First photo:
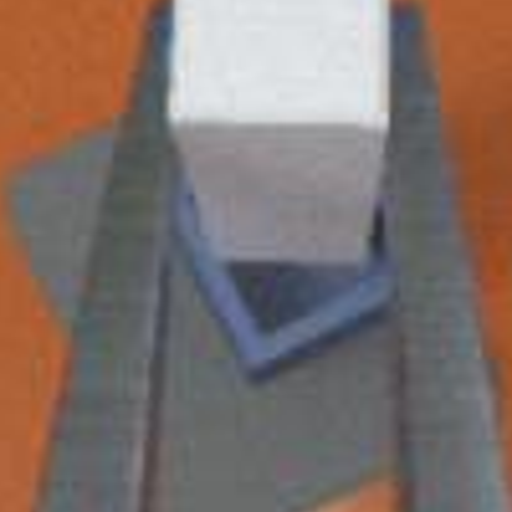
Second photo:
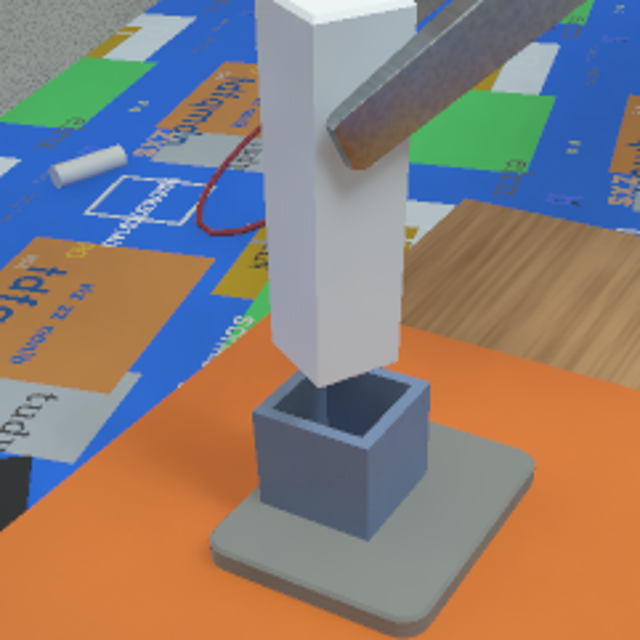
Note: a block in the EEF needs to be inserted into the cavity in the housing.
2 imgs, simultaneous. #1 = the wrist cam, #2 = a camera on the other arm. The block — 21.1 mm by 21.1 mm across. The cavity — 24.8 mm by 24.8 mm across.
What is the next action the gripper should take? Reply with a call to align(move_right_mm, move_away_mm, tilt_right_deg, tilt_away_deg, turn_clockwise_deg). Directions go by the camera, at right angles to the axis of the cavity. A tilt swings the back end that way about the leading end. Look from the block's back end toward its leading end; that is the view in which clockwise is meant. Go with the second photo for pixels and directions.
align(1.6, 2.5, -2, 2, -29)

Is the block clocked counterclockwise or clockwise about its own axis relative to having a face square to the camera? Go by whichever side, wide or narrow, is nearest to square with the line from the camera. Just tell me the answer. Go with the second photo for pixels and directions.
Counterclockwise

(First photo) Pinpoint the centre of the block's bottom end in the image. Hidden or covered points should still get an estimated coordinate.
(291, 190)

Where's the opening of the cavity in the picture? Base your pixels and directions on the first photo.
(297, 228)

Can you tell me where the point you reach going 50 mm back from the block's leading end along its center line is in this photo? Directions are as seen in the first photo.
(285, 87)

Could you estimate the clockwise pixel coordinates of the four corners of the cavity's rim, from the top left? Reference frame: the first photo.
(186, 193), (331, 121), (409, 263), (261, 338)

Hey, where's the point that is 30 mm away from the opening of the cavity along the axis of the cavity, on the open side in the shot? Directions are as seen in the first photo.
(304, 179)

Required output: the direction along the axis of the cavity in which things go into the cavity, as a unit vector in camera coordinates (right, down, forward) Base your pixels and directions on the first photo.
[-0.05, 0.40, 0.92]

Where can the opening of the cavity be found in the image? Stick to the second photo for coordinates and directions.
(342, 396)

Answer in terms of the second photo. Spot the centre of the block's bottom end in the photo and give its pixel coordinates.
(334, 355)

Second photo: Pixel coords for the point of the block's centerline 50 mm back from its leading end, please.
(334, 130)

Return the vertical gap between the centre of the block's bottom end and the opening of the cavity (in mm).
12.8 mm

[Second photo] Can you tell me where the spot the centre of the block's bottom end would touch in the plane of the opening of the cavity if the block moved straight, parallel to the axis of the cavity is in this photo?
(336, 402)

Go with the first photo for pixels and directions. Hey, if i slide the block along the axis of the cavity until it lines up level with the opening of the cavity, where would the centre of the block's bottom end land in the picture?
(288, 211)
